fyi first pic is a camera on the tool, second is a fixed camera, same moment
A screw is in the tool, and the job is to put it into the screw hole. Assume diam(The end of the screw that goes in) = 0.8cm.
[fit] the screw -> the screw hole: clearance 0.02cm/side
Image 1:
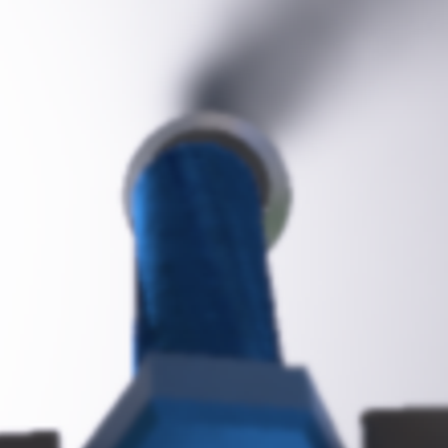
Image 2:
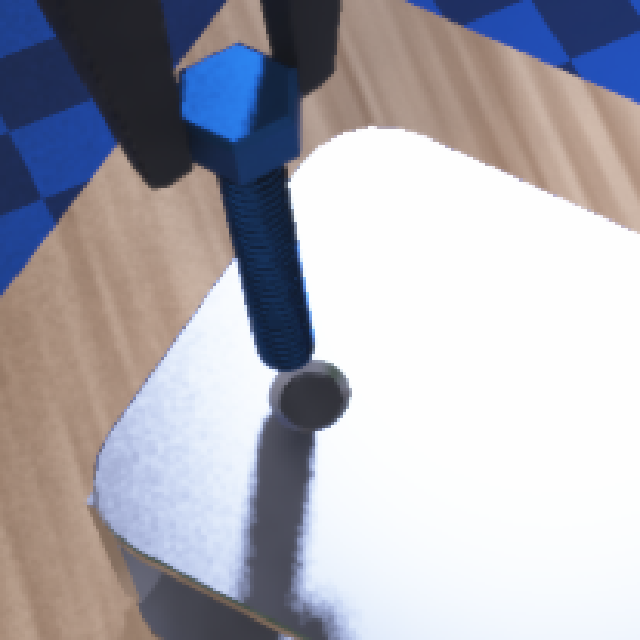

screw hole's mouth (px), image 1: (206,196)
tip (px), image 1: (196,202)
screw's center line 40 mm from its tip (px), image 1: (212,433)
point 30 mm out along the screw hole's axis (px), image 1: (218,349)
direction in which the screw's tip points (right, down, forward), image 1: [-0.07, -0.42, 0.90]
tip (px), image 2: (286,347)
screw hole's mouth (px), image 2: (310,395)
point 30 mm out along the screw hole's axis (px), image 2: (287,274)
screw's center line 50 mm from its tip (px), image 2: (239,113)
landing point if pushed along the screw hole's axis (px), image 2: (293,384)
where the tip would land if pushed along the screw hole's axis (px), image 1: (193,158)

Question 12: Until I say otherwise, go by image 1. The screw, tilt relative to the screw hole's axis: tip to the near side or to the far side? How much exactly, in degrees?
0°

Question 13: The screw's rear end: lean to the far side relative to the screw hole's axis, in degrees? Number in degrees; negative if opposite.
0

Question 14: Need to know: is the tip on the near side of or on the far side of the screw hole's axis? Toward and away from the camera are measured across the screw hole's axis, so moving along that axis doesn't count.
near side

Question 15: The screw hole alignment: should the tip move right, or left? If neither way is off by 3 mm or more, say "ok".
ok

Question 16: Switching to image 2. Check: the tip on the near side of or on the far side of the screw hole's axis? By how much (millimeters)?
far side, 2 mm

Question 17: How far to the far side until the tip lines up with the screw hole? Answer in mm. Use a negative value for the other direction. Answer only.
-2
